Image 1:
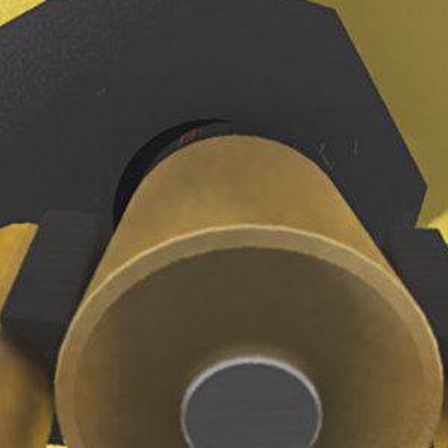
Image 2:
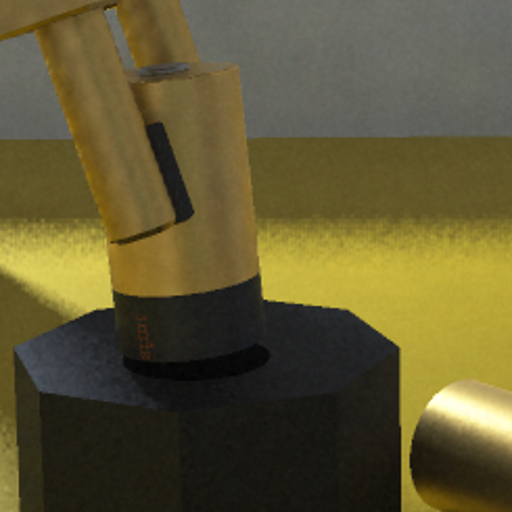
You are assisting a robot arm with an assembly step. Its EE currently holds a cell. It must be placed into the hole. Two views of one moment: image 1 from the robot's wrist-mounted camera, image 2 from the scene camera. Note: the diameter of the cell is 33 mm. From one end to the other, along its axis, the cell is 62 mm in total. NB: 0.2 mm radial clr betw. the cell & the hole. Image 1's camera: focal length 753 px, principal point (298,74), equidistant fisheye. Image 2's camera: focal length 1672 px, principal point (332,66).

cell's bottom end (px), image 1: (235,222)
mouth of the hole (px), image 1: (212,218)
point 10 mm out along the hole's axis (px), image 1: (211,230)
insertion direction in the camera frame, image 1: [-0.11, 0.01, 0.99]
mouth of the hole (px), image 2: (196,357)
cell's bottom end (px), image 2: (192,341)
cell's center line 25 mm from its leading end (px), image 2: (181,232)
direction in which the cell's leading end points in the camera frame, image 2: [0.10, 0.99, 0.11]
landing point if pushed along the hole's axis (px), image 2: (193,362)
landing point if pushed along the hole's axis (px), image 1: (234,217)
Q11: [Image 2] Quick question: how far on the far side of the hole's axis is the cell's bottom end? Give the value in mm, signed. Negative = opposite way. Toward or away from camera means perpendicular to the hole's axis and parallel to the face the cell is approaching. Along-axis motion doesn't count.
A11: -4
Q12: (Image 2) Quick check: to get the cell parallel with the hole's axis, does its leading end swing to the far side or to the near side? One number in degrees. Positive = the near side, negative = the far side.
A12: -1.4
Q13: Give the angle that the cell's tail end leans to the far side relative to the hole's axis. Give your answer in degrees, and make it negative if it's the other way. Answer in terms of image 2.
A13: 1.4
